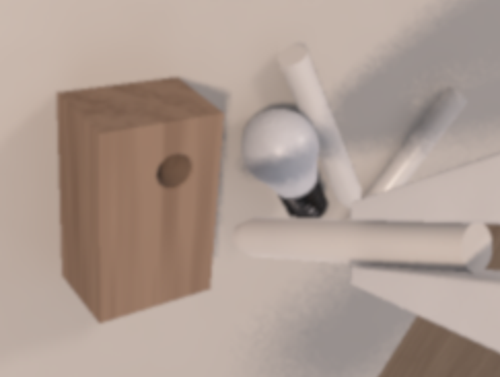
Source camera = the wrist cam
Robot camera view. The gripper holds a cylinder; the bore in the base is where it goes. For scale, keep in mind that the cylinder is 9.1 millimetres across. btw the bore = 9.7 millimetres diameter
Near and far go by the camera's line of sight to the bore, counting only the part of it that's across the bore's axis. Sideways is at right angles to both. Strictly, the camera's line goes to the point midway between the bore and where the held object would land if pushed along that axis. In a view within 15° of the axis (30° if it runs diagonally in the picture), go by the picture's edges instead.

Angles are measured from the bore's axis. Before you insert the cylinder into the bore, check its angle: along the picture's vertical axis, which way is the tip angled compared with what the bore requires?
Down
